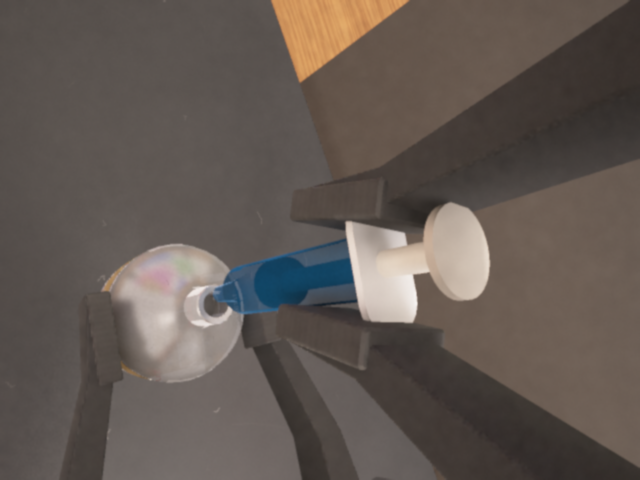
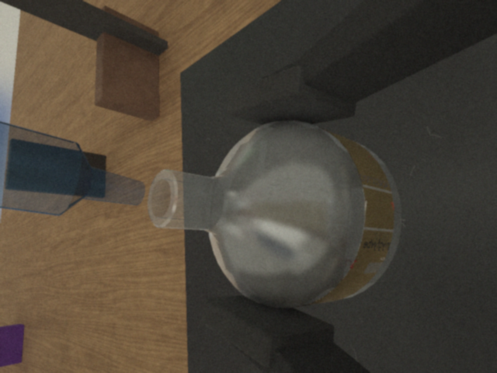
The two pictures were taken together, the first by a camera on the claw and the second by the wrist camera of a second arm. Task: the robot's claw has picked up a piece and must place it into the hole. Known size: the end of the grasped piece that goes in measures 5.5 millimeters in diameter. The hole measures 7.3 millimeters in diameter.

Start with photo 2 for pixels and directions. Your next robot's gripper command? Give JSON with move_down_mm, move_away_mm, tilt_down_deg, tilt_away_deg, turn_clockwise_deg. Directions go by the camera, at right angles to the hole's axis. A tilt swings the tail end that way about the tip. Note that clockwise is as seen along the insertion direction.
{"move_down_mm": 0.4, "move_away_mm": -2.5, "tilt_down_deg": 5, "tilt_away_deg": 1, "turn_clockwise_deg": 0}
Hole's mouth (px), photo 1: x=216, y=304
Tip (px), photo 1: x=220, y=293
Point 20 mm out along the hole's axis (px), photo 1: x=248, y=297
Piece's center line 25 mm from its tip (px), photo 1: x=272, y=284
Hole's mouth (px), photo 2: x=160, y=198
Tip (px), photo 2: x=139, y=193
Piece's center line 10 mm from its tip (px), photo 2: x=83, y=181
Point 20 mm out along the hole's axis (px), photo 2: x=36, y=183
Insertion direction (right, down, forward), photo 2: [0.73, 0.13, 0.67]
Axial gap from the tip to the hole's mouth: 3 mm
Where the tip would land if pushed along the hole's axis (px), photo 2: x=154, y=195
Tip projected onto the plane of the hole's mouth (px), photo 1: x=216, y=295
